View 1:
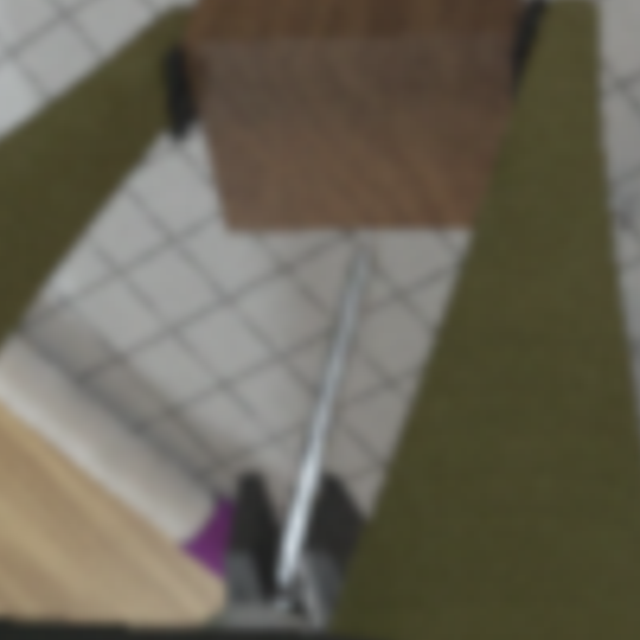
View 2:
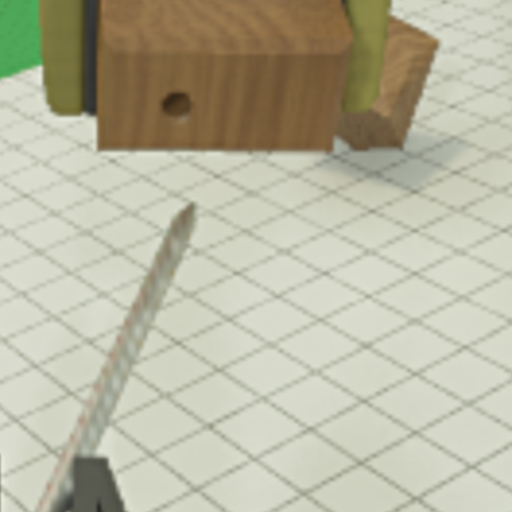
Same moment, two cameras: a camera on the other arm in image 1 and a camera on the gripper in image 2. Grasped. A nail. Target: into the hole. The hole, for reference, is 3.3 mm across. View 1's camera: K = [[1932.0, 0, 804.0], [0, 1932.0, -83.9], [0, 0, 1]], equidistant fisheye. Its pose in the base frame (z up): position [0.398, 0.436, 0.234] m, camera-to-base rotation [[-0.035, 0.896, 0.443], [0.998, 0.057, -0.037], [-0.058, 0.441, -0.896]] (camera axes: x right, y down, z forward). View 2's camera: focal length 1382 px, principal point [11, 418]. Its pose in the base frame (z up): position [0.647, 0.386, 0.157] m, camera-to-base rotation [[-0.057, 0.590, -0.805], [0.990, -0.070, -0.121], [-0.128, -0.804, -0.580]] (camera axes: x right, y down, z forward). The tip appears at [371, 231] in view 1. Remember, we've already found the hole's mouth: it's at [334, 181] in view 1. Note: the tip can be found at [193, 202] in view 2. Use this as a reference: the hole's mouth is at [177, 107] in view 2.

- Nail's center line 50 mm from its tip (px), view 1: [294, 531]
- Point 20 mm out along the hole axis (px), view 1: [363, 332]
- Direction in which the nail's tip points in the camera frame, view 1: [0.33, -0.80, -0.51]
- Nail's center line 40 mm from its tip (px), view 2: [84, 441]
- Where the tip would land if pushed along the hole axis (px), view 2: [186, 147]
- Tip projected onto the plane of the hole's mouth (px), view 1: [355, 144]
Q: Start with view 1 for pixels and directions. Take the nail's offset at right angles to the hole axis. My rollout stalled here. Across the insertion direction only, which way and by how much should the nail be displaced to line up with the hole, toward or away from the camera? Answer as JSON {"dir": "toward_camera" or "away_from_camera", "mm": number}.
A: {"dir": "toward_camera", "mm": 5}
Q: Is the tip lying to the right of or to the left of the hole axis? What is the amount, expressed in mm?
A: Right, 3 mm
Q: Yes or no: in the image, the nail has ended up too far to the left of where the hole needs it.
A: No
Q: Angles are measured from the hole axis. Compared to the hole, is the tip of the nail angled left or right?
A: Right.
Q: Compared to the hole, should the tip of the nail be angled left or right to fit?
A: Left.
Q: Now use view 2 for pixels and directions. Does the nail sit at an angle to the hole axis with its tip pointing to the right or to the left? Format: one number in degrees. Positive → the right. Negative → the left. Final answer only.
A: 18
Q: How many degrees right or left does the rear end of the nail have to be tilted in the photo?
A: 18° right.
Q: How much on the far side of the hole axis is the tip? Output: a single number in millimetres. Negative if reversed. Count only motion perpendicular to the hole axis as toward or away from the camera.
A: 5
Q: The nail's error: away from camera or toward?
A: Away from the camera.
